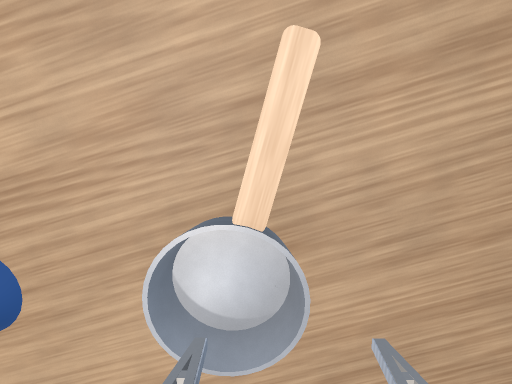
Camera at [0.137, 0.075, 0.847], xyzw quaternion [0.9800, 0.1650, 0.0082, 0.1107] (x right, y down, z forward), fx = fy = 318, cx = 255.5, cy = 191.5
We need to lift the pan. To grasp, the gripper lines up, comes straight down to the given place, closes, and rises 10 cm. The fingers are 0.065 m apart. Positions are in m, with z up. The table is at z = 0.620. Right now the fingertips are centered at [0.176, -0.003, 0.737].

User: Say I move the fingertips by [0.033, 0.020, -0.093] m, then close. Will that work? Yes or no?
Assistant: No
